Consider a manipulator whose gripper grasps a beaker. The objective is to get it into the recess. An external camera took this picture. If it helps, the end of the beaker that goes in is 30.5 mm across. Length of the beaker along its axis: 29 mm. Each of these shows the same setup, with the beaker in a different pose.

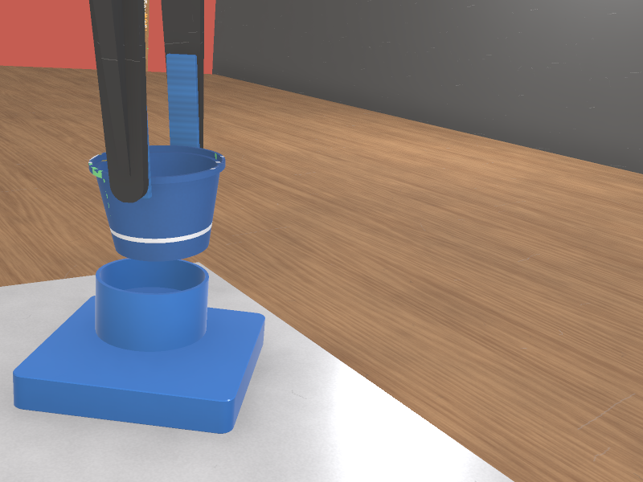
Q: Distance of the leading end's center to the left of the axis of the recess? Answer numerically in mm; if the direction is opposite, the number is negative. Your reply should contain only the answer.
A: -2.8

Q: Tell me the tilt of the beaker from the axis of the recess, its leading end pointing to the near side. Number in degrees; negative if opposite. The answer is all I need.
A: -2

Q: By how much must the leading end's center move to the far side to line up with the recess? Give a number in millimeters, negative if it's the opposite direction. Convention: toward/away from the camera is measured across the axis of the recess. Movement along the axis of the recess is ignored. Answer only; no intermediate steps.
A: +4.0

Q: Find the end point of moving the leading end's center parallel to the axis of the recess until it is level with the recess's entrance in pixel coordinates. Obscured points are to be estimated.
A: [161, 278]

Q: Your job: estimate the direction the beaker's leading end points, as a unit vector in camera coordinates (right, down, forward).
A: [-0.03, 0.94, 0.34]

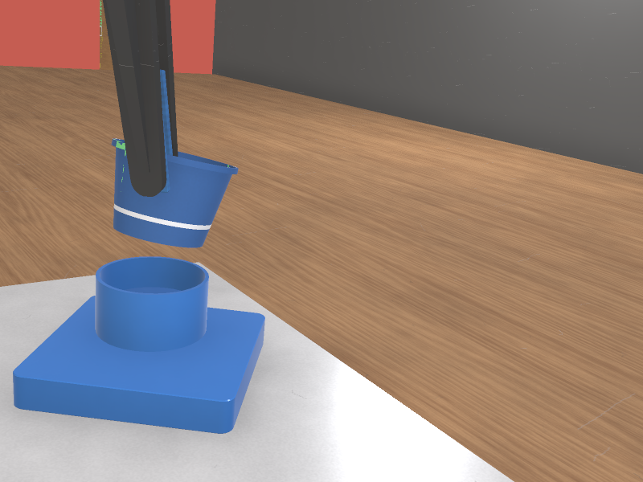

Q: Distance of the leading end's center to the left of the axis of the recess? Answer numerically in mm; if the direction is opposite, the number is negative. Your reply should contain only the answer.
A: -1.4

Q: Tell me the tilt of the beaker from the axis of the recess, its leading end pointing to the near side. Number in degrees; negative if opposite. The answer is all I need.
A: +8

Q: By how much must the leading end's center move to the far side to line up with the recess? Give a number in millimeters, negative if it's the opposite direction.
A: -3.8

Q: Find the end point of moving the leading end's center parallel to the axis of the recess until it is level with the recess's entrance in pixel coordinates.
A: [157, 270]

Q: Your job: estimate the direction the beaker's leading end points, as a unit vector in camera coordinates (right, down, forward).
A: [-0.24, 0.96, 0.11]

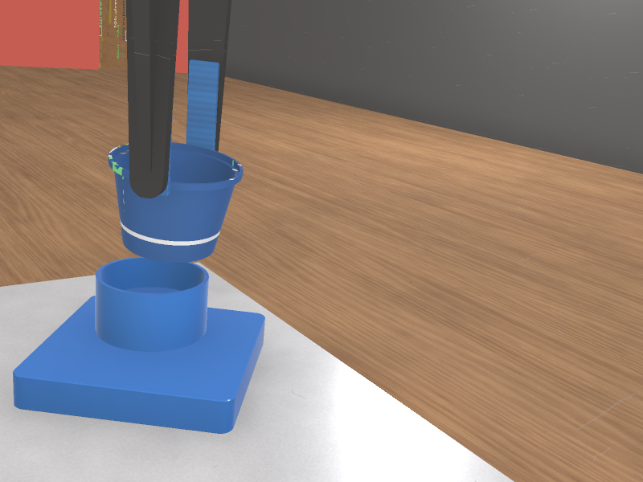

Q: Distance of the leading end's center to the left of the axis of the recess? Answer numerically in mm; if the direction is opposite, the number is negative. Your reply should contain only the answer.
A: -5.0

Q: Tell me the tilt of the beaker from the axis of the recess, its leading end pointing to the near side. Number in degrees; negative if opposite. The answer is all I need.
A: -6

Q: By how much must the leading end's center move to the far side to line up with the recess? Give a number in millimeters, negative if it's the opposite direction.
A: +1.7

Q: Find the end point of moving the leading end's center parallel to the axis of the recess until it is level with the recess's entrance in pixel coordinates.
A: [168, 276]

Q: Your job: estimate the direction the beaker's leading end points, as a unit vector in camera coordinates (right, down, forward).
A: [-0.17, 0.91, 0.38]

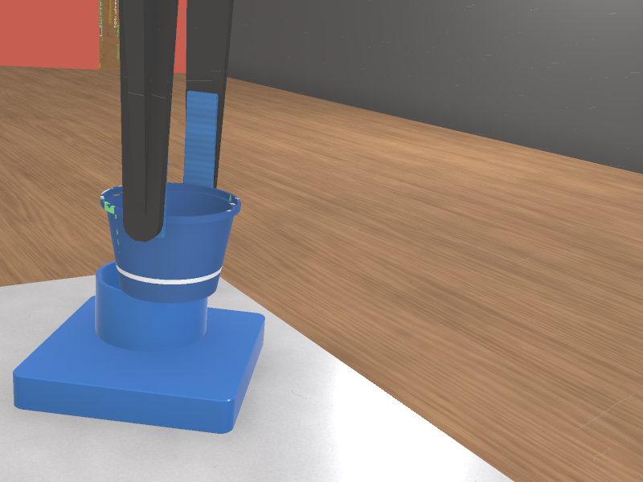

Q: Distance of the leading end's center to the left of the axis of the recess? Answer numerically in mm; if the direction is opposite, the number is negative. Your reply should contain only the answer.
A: -5.2

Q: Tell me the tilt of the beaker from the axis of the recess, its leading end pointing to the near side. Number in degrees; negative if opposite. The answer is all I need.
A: 0

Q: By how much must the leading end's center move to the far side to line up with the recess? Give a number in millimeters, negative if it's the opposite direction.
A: +16.7

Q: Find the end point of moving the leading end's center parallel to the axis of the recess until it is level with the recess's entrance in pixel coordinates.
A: [168, 292]

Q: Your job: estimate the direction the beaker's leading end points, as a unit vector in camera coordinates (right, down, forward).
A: [-0.09, 0.95, 0.29]

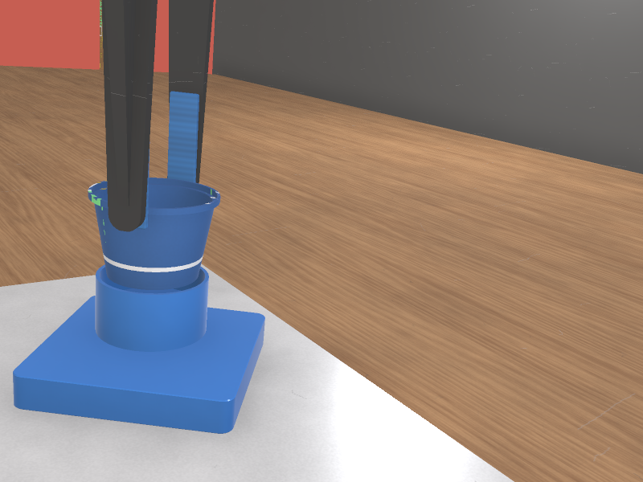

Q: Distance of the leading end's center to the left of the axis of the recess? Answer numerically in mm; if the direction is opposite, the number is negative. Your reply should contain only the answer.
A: +0.1

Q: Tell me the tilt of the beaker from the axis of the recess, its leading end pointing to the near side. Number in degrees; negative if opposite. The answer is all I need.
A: 0

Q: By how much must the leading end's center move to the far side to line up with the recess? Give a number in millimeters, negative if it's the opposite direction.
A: 0.0

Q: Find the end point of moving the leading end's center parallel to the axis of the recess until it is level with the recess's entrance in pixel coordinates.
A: [153, 274]

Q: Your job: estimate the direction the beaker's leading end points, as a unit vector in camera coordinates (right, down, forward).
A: [-0.10, 0.95, 0.29]

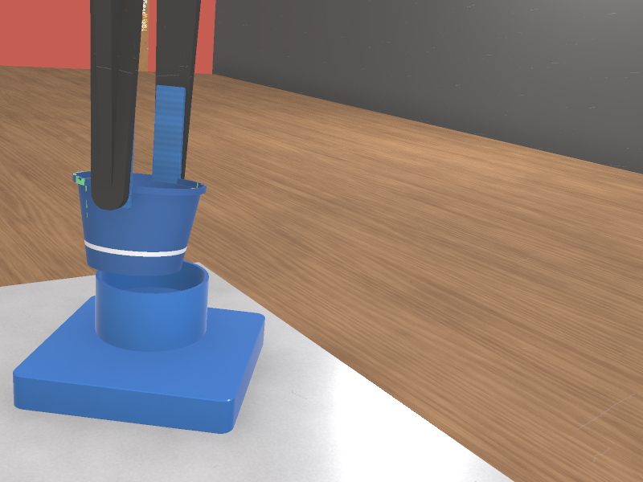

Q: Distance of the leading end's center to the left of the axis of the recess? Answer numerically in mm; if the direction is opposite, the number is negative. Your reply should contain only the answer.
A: +6.1

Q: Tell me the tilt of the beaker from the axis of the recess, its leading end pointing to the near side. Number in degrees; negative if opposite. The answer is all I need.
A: +7

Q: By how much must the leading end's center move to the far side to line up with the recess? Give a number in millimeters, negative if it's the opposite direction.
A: +2.8

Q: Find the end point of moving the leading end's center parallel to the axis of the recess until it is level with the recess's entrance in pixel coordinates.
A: [134, 277]

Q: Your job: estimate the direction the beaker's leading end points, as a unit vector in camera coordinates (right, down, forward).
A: [-0.12, 0.98, 0.16]

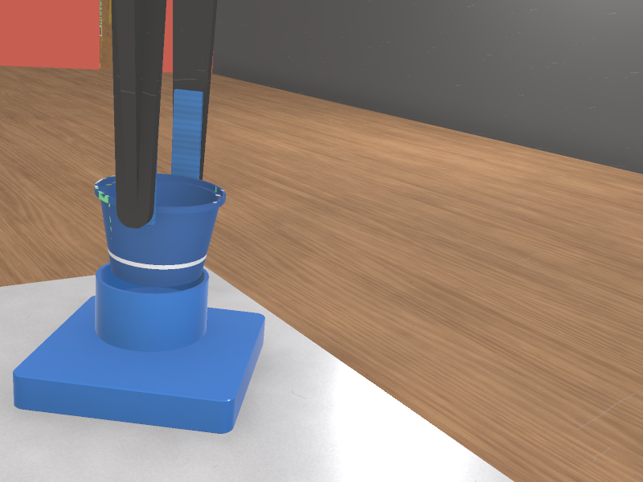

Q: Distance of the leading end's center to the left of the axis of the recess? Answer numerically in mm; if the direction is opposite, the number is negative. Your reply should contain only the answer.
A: -1.3

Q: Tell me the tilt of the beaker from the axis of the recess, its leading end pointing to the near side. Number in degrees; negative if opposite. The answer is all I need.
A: -1

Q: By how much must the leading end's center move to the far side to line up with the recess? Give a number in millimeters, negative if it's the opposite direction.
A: -1.7

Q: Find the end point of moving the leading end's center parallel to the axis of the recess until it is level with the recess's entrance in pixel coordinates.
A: [157, 272]

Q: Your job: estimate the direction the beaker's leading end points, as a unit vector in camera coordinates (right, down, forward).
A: [-0.12, 0.94, 0.31]

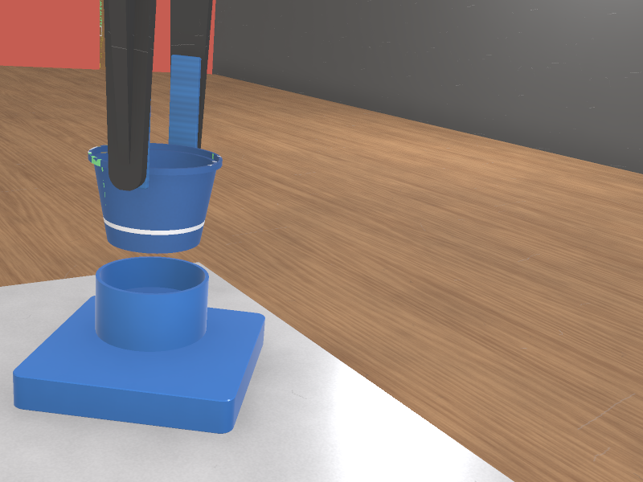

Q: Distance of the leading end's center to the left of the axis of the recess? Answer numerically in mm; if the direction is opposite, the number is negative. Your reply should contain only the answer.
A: 0.0

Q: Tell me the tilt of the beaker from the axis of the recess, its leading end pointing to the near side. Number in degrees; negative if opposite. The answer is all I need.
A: 0

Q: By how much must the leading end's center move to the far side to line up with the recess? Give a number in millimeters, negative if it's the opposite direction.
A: 0.0

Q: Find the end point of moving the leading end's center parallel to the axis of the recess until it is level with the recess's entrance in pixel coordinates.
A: [153, 274]

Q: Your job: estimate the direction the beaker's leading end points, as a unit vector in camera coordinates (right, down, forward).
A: [-0.09, 0.95, 0.29]
